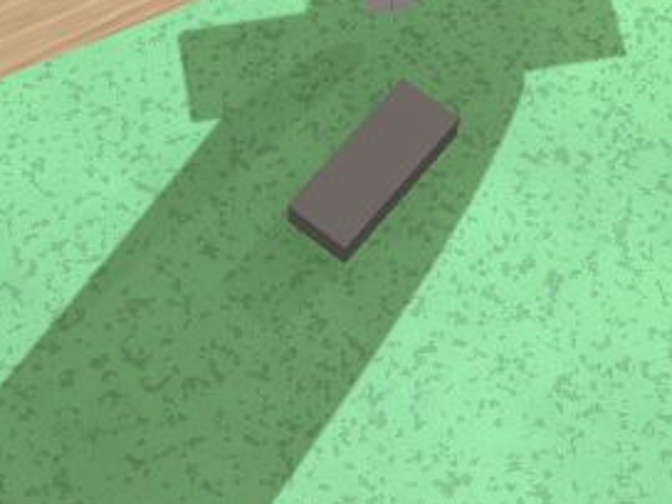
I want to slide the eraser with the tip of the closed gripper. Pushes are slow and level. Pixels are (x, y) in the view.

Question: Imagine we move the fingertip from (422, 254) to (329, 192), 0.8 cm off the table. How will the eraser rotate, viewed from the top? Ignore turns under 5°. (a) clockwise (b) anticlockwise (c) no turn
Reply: a
